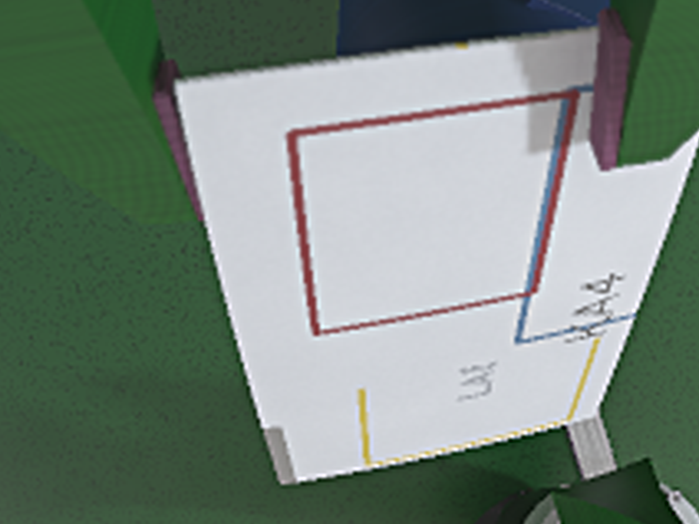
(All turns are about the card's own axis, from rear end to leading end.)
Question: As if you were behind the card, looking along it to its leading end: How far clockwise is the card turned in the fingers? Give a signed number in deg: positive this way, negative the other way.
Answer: -7
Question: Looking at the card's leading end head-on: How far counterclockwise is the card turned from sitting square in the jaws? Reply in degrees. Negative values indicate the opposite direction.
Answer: -7
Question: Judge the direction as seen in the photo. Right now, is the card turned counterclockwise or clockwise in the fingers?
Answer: counterclockwise
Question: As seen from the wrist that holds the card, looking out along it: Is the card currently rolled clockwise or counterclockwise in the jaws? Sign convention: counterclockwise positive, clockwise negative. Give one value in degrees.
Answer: 7
